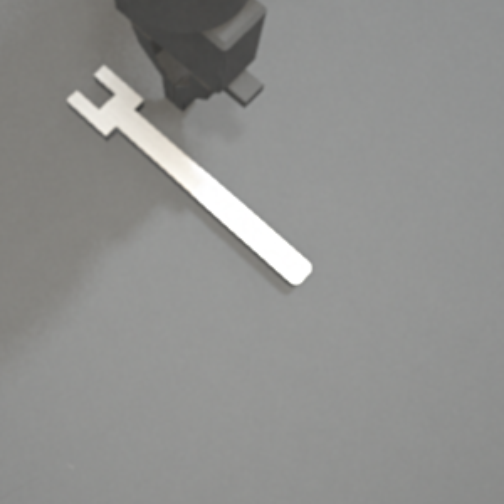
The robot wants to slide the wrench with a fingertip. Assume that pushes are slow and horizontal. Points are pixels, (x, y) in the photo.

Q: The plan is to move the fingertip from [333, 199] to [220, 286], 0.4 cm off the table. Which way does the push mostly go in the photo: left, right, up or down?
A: left

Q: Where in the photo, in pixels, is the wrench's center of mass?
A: [180, 169]

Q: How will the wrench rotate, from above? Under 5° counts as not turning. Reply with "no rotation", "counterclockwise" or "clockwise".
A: clockwise
